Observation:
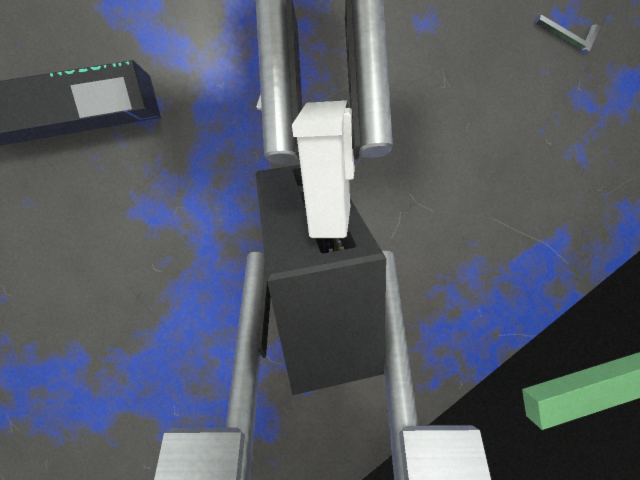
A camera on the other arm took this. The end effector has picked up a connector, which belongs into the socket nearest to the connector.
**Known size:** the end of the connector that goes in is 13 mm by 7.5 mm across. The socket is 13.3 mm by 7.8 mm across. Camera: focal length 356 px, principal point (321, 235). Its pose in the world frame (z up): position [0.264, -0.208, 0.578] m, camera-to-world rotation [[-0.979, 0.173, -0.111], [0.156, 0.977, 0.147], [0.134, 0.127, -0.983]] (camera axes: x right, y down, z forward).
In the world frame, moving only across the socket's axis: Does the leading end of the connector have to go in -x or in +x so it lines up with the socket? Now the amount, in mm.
0.3 mm -x
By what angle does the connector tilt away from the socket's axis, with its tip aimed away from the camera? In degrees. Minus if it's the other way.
0
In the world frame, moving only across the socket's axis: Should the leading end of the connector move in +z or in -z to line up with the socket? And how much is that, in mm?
1.4 mm -z
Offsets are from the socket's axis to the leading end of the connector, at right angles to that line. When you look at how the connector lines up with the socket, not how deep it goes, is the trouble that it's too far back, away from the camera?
No
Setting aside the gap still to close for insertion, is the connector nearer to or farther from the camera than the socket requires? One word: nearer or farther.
nearer
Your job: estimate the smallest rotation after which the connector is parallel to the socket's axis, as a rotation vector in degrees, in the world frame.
[0, 0, 0]
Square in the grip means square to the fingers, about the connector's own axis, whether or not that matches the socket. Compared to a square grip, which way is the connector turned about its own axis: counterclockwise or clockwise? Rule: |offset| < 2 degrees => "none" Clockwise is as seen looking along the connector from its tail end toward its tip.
Clockwise
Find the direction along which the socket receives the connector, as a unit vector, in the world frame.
[0.00, 0.91, -0.42]
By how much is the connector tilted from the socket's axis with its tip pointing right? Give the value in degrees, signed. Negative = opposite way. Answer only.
0
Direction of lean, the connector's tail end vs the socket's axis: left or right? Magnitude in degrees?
0 degrees
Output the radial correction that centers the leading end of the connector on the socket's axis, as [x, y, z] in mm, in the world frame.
[-0.3, -0.6, -1.4]
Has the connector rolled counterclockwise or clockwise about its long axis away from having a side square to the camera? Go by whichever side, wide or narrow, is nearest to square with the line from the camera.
Clockwise
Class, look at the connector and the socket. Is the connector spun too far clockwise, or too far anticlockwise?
clockwise
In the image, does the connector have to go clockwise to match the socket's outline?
No.
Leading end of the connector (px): (331, 221)
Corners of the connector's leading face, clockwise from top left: (317, 206), (350, 206), (346, 238), (308, 238)
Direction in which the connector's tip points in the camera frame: [0.08, 0.83, 0.55]
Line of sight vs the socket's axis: 57 degrees
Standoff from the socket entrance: 4.2 mm
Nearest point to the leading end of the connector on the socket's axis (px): (330, 217)
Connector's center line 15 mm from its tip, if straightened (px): (325, 153)
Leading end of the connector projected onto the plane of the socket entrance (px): (332, 237)
